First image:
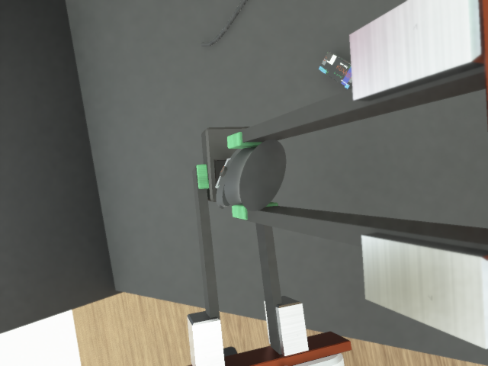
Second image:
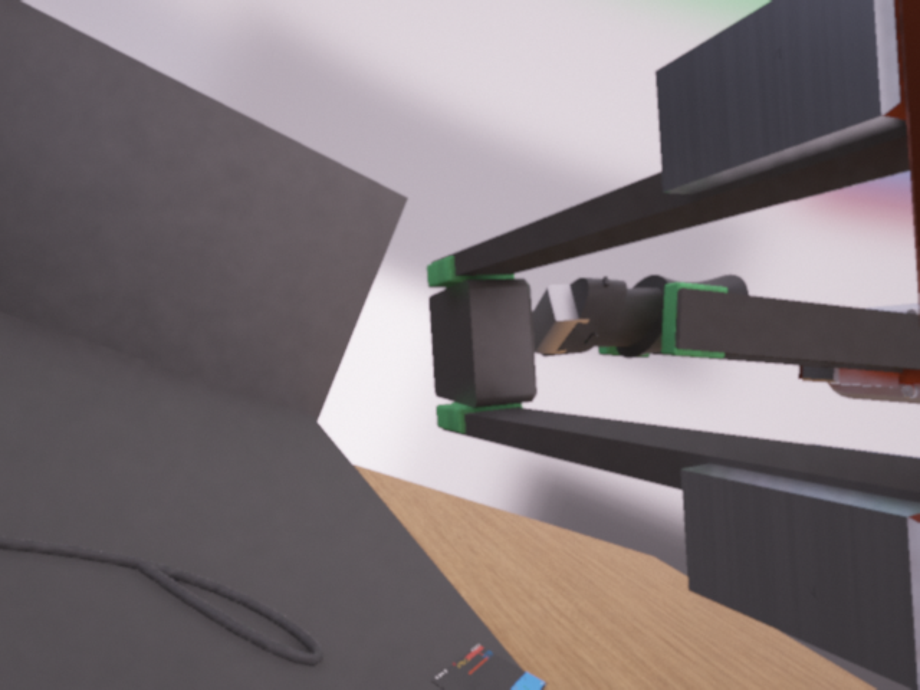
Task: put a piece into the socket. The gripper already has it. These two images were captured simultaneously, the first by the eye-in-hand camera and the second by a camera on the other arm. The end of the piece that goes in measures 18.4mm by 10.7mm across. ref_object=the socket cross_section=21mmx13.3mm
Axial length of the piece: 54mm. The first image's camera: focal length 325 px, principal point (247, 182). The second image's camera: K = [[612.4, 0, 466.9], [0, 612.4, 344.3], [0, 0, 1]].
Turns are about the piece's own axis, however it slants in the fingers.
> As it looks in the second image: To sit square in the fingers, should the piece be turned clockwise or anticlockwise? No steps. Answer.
clockwise
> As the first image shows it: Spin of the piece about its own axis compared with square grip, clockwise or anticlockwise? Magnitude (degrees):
clockwise, 28°
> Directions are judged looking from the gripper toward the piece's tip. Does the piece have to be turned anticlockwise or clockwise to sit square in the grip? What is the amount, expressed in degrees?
anticlockwise, 28°
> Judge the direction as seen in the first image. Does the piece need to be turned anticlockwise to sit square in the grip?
yes
